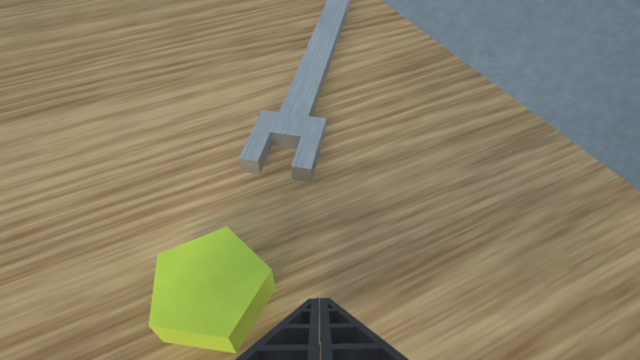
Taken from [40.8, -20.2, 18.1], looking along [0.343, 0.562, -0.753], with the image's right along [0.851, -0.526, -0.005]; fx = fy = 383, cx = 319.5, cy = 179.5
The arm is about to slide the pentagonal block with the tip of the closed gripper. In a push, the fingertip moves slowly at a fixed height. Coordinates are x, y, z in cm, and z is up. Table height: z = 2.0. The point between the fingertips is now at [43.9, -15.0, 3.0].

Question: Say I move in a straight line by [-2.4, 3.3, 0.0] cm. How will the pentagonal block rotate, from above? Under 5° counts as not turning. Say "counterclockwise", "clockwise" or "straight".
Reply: counterclockwise

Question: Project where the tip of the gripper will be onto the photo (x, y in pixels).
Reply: [231, 278]

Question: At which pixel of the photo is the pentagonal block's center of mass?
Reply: [212, 289]

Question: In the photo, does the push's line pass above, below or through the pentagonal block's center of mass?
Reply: Above it
